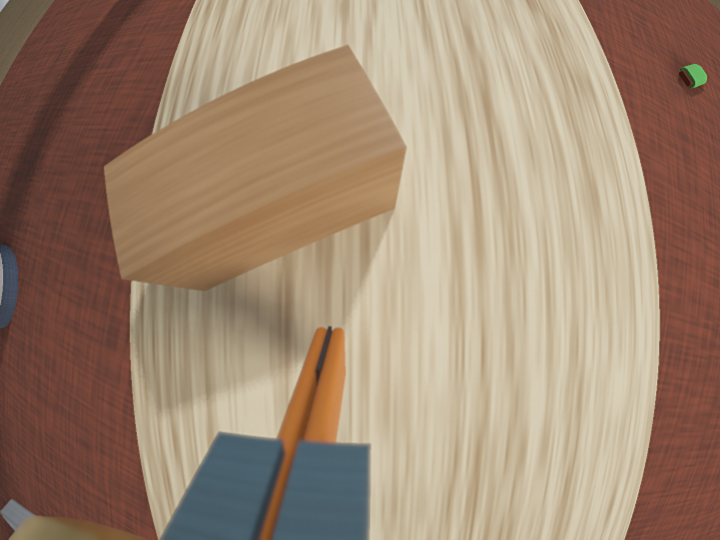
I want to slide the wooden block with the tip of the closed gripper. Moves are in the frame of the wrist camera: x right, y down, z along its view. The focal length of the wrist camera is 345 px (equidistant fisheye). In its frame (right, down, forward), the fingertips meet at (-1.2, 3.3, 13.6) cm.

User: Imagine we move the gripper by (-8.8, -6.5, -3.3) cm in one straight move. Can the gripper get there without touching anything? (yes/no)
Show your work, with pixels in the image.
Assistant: Path of the gripper's tip: (331, 352) to (100, 187)
Height above the table: 1.3 cm to 5.7 cm
After 4.8 cm, a finger hits the wooden block at (215, 257).
Answer: no
